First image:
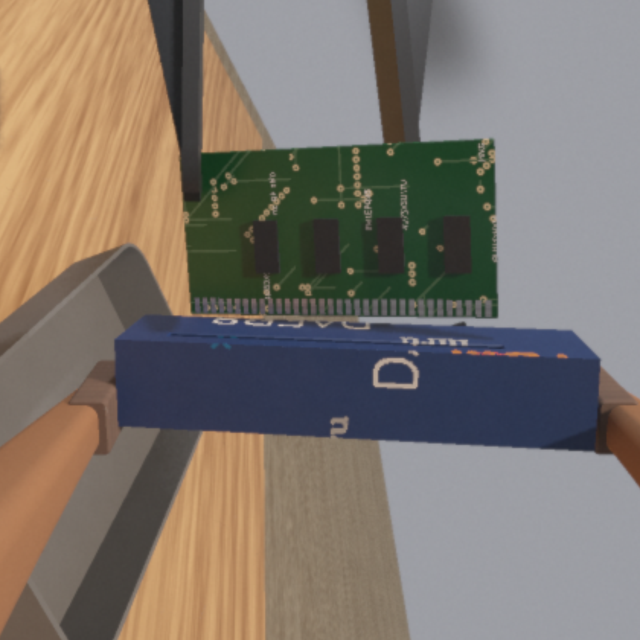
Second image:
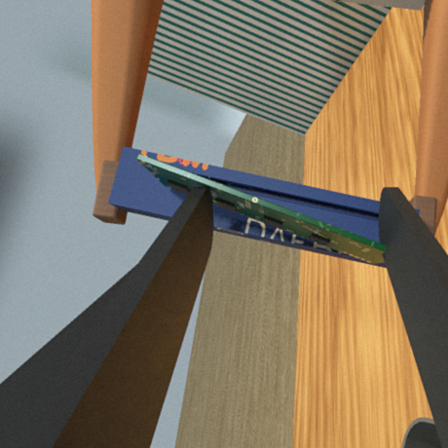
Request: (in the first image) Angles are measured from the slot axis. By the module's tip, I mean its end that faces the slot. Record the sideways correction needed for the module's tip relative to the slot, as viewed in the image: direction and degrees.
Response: Left, 4°
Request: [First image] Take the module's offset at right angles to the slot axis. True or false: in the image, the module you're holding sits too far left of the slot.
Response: False
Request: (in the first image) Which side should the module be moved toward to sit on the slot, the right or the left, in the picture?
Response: left
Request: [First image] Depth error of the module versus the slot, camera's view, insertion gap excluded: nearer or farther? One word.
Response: farther
